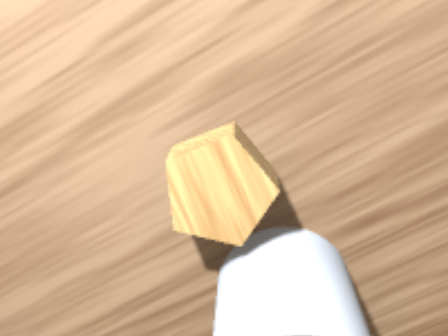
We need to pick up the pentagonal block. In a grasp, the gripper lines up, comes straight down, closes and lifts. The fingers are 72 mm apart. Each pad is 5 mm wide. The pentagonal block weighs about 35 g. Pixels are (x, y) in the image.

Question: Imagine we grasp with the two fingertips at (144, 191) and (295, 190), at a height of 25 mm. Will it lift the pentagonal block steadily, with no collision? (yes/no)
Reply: yes
